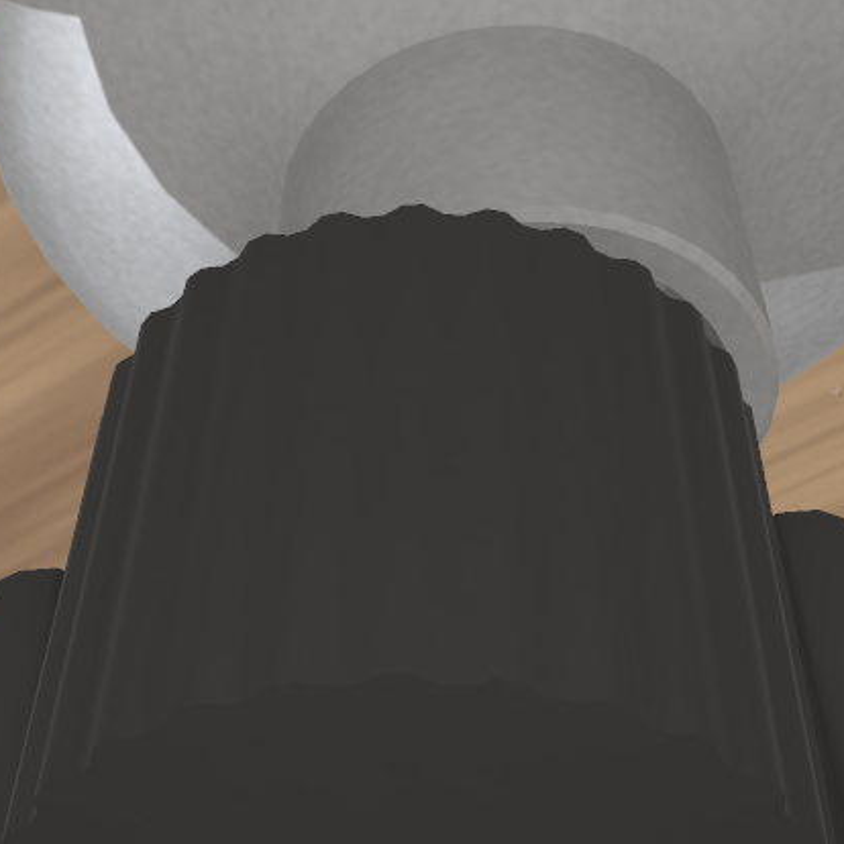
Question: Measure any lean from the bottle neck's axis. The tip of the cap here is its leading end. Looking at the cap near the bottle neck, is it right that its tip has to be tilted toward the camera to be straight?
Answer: Yes
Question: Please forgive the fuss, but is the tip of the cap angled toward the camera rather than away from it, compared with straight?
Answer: No
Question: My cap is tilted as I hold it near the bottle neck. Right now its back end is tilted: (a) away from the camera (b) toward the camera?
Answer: b
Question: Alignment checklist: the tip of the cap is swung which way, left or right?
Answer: right
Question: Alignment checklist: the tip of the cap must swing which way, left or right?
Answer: left
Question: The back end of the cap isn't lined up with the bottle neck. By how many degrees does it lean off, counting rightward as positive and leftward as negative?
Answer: -2°
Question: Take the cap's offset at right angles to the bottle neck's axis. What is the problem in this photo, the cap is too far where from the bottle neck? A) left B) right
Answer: A
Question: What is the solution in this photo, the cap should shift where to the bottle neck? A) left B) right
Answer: B
